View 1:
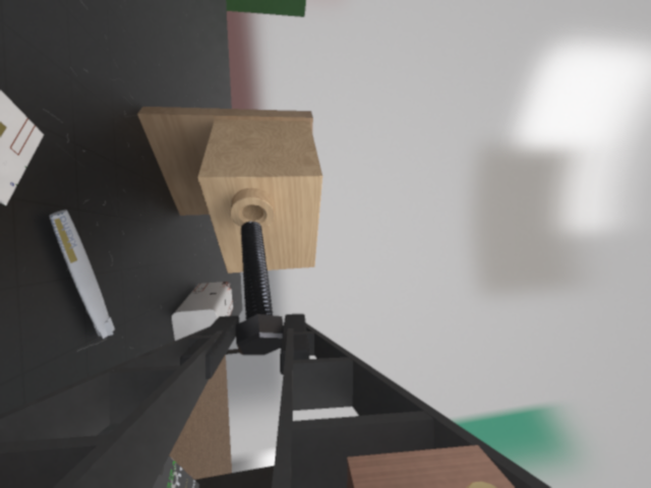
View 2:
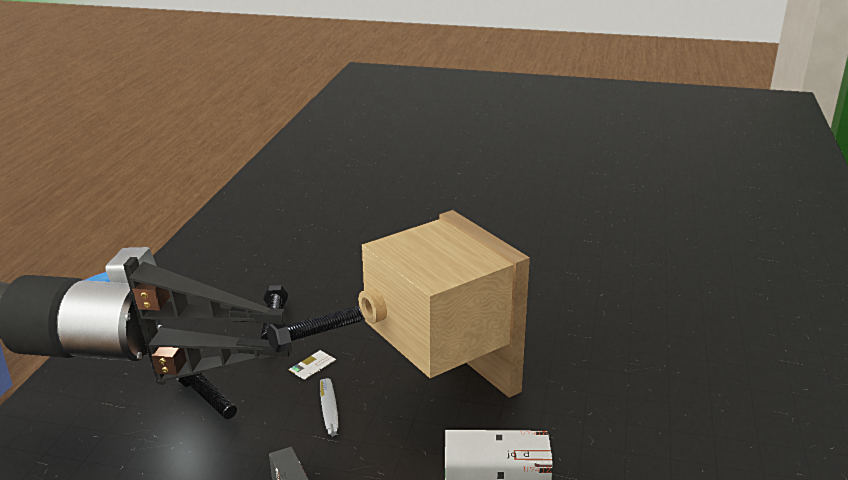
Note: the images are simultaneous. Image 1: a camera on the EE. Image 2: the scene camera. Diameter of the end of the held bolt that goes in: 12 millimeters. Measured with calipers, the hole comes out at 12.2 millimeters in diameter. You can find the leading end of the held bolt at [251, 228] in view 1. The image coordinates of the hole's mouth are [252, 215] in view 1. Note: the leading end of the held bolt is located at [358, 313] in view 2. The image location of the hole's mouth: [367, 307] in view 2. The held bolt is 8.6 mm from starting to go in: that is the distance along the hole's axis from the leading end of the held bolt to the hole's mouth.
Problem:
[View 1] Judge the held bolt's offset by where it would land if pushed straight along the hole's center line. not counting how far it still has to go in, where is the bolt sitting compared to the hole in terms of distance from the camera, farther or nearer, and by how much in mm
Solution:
farther, 2.2 mm
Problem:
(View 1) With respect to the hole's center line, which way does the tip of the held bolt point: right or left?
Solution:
left
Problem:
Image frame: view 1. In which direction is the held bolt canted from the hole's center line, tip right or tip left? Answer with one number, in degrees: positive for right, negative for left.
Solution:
-6
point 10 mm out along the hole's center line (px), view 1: [252, 227]
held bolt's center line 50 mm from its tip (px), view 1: [258, 305]
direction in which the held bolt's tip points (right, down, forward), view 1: [-0.24, -0.73, 0.64]
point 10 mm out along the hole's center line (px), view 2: [355, 312]
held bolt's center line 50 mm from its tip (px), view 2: [297, 330]
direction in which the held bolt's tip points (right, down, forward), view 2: [0.82, -0.19, 0.54]
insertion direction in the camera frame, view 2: [0.82, -0.28, 0.50]
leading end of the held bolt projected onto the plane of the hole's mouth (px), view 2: [368, 310]
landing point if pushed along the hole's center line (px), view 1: [251, 217]
